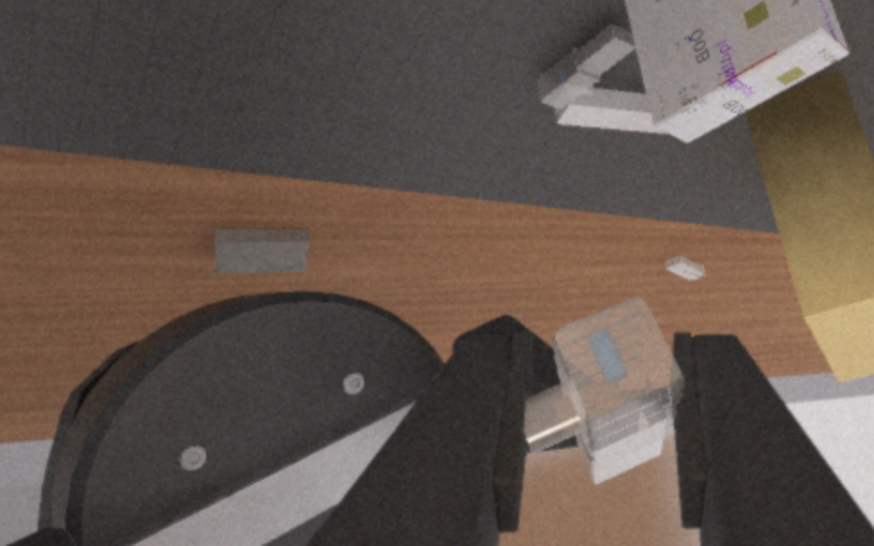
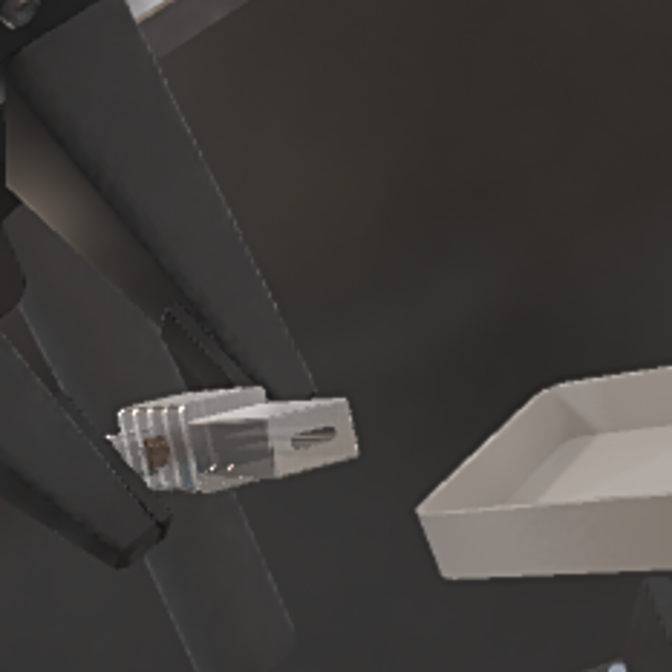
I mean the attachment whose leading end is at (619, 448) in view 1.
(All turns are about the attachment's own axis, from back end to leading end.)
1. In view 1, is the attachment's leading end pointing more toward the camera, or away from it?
away
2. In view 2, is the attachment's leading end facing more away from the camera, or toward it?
toward
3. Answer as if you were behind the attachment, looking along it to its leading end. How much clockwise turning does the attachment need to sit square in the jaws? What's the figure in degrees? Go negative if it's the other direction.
24
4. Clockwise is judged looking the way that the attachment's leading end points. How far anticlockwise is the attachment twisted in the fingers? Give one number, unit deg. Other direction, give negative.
24
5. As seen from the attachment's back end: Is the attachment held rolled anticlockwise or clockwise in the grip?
anticlockwise
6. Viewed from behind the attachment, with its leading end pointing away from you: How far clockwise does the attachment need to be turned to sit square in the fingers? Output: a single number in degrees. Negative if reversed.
24
